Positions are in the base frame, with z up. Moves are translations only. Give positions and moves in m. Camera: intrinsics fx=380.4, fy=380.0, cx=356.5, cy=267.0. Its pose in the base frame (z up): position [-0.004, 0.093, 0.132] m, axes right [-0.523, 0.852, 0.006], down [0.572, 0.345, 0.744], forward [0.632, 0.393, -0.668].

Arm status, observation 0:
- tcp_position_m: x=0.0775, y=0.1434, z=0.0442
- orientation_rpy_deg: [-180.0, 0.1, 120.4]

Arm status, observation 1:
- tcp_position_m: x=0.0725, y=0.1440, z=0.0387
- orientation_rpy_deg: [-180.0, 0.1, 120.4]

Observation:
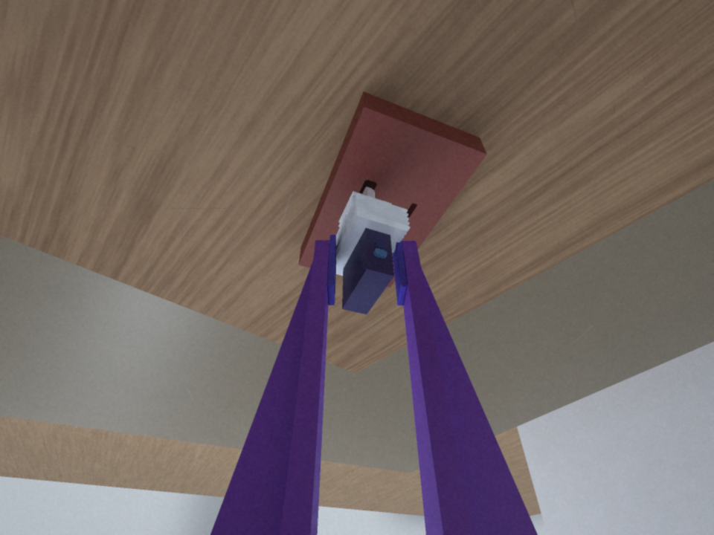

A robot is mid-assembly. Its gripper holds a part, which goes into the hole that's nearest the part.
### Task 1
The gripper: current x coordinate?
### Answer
0.0725 m
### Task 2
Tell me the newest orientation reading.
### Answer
[-180.0, 0.1, 120.4]
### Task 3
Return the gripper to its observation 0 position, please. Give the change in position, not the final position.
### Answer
x=0.0050, y=-0.0006, z=0.0055
